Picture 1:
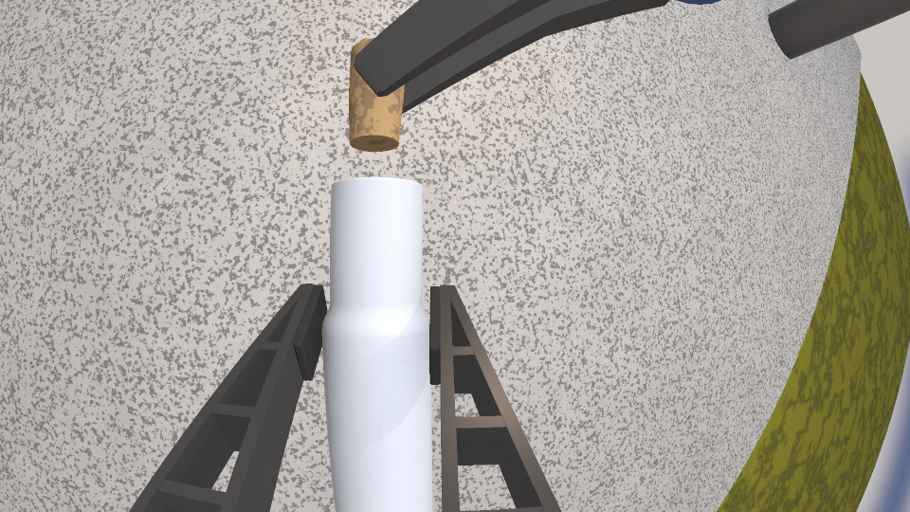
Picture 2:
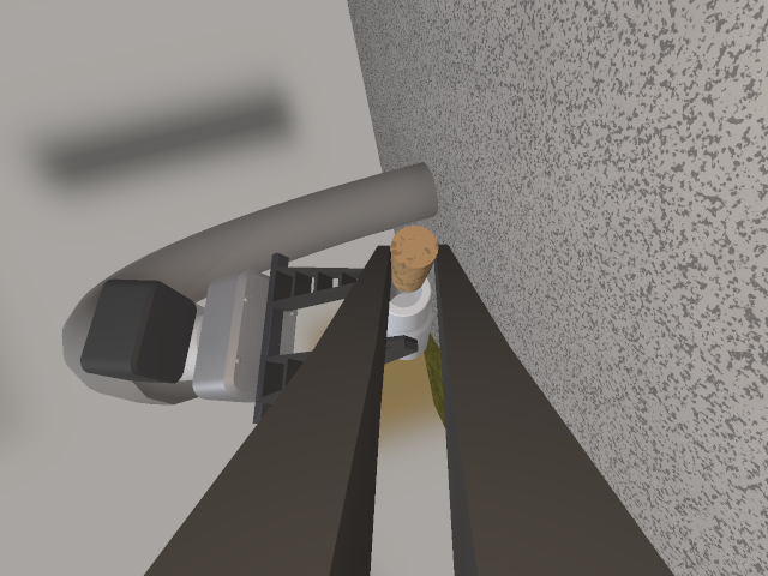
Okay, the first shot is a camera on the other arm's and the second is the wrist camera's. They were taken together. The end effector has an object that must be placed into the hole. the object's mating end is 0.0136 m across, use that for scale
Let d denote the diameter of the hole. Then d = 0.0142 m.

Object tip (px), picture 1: [374, 143]
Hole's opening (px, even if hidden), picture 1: [377, 185]
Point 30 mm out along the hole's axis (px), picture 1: [382, 65]
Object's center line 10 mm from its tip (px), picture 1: [375, 106]
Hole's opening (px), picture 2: [403, 289]
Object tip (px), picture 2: [408, 277]
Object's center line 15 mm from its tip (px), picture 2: [411, 260]
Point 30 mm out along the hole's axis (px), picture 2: [402, 259]
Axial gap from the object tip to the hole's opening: 10.3 mm
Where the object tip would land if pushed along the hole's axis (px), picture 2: [408, 286]
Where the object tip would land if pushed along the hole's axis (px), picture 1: [372, 186]
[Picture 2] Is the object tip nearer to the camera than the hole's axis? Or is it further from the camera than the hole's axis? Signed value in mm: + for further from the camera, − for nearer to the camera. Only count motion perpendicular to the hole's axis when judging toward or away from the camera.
1.2
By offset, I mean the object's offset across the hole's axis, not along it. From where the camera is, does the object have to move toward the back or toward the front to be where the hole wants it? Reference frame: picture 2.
front
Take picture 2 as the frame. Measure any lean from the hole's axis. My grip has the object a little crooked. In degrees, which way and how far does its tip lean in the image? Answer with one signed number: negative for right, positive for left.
5°
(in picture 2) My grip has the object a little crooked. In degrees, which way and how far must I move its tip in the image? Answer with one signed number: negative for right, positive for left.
-5°
